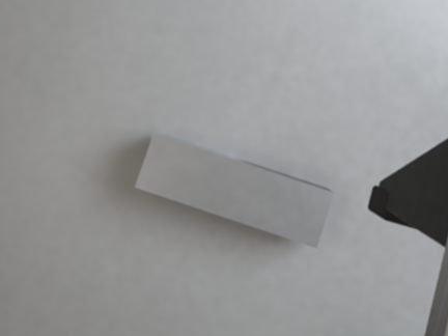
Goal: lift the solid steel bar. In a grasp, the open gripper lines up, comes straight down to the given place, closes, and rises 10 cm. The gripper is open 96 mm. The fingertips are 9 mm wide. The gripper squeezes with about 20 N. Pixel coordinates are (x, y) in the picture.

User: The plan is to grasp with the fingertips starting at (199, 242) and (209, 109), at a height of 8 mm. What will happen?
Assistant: It swings in the fingers, since they grip too far from its center of mass.
